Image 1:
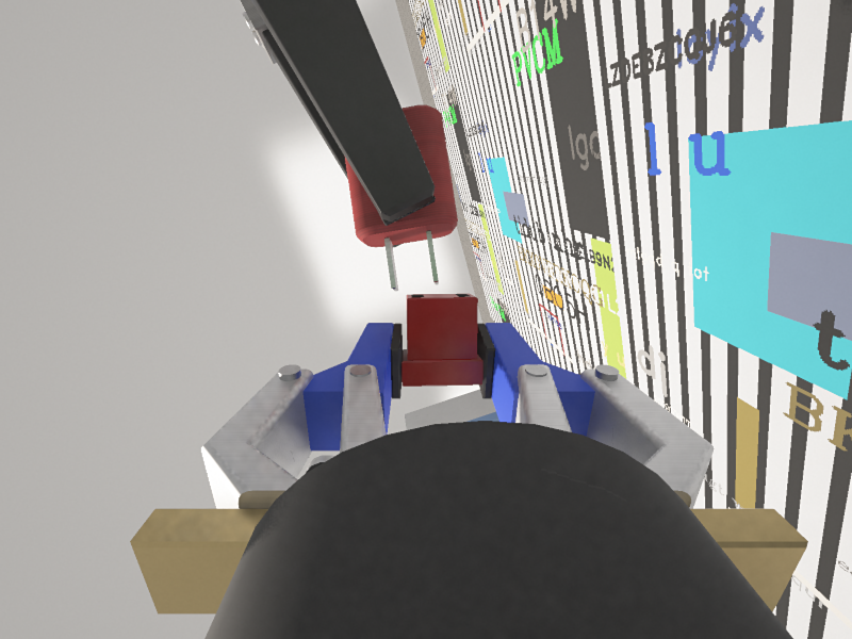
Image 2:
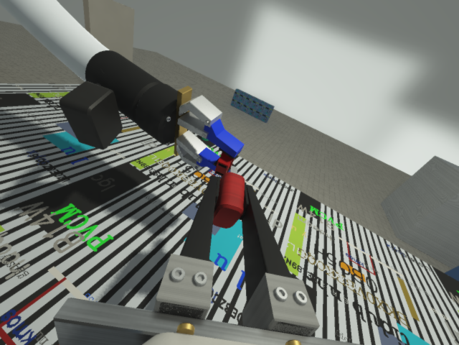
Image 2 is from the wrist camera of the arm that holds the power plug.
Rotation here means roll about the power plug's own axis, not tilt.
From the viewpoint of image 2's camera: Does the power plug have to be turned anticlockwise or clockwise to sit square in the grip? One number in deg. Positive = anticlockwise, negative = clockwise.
6
